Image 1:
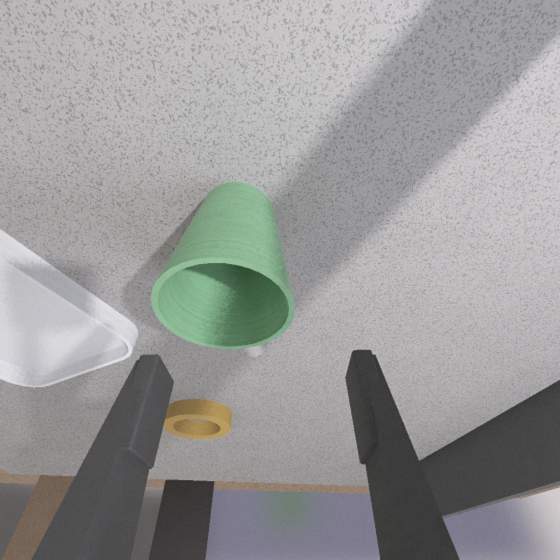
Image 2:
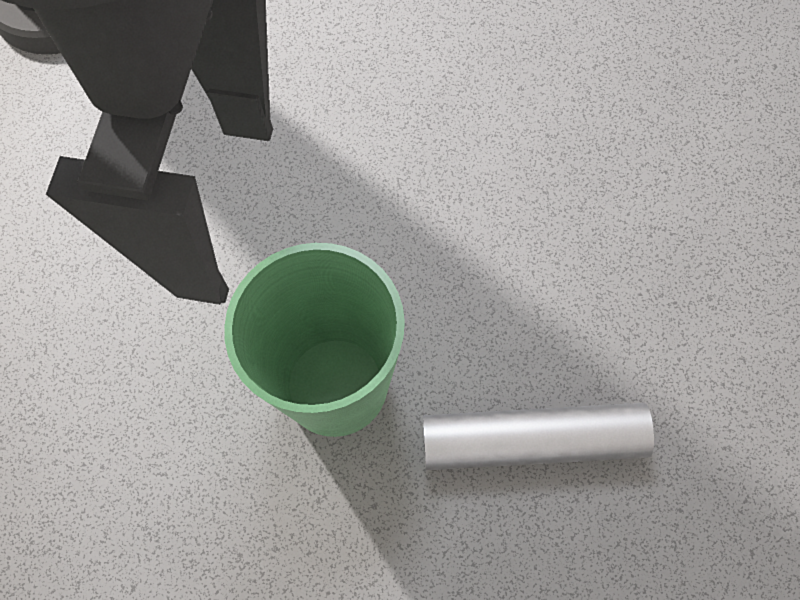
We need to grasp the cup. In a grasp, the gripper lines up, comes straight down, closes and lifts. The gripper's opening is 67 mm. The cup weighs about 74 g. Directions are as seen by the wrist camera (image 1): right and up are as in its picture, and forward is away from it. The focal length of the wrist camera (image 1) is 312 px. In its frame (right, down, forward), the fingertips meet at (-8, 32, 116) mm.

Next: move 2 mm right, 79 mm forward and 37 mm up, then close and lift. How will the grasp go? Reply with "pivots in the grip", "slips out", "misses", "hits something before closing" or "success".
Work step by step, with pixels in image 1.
Open fingertips: (216, 272) and (323, 270)
Their height above the table: 72 mm
Way in: clear.
The fingers overlap it by 27 mm from their tips.
Width at the pads: 7 mm
Once gripped, the pads press on it about 10° from head-on.
Weight: about 74 g
Center of mass: (233, 252), 37 mm horizontally from the middle of where it's gripped
The pads can hold that.
Answer: success

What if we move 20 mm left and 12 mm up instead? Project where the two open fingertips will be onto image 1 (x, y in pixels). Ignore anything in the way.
(113, 337) and (293, 332)

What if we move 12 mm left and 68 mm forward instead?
(188, 336) and (302, 333)

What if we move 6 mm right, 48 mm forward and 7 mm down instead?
(212, 355) and (339, 352)
